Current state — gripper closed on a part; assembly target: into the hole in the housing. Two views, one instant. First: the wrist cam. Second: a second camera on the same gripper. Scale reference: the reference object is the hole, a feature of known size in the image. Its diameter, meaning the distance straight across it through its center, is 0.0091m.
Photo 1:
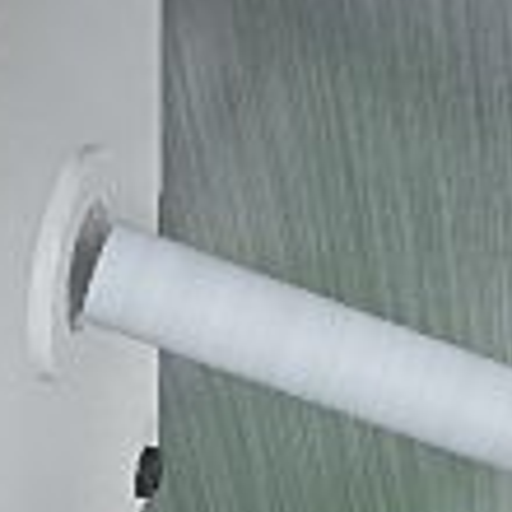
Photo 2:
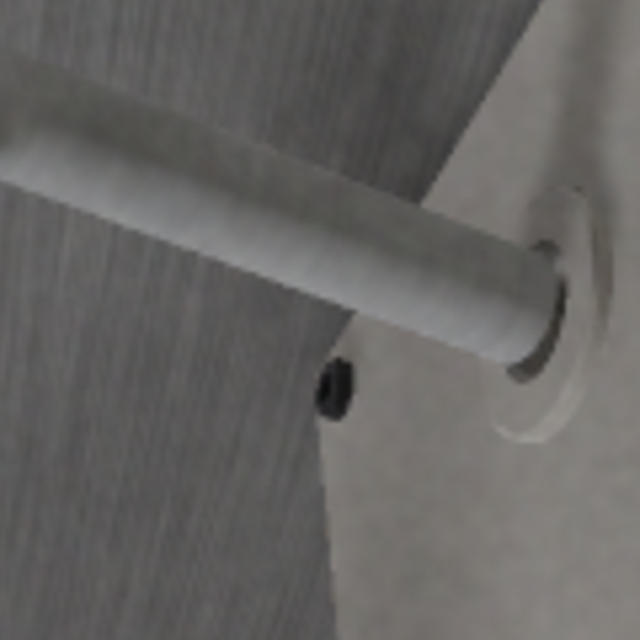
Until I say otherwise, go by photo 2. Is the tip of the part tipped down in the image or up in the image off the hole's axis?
Down
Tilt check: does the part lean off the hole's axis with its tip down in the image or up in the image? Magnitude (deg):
Down, 8°
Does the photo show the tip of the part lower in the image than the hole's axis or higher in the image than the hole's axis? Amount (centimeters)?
0.0 cm
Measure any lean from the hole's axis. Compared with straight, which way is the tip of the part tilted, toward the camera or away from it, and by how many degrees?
Away from the camera, 8°
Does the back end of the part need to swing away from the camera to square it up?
Yes
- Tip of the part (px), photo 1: [100, 270]
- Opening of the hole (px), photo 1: [88, 267]
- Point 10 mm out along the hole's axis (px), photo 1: [218, 295]
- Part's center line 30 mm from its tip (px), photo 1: [468, 405]
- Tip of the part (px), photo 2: [521, 308]
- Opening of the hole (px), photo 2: [533, 311]
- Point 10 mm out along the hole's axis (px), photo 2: [406, 286]
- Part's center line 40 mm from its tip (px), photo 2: [24, 120]
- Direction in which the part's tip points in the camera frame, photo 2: [0.91, 0.34, 0.24]
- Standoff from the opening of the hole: 0.1 cm
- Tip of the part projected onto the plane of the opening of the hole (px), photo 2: [533, 311]
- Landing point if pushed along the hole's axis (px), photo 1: [88, 267]
